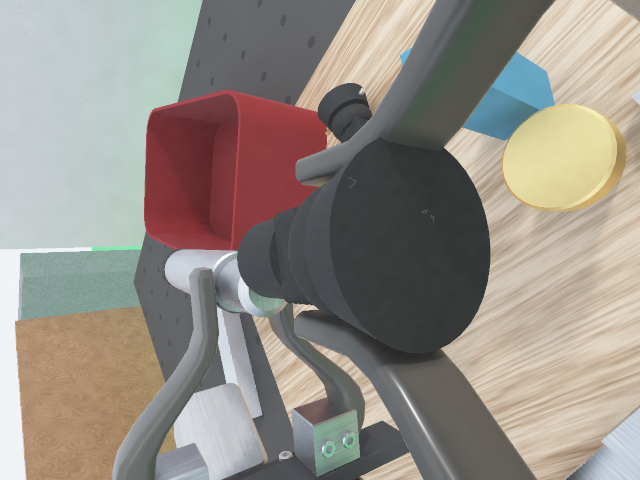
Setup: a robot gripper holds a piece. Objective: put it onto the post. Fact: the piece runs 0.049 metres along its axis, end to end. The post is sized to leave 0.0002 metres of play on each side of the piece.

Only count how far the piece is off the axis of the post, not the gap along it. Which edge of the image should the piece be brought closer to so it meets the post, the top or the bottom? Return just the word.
bottom

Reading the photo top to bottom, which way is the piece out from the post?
Toward the top

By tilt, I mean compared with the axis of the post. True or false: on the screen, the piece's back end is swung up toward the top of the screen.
True

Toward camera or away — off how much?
1.7 mm toward the camera.

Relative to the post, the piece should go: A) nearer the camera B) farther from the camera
B

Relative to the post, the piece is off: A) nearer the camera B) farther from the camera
A
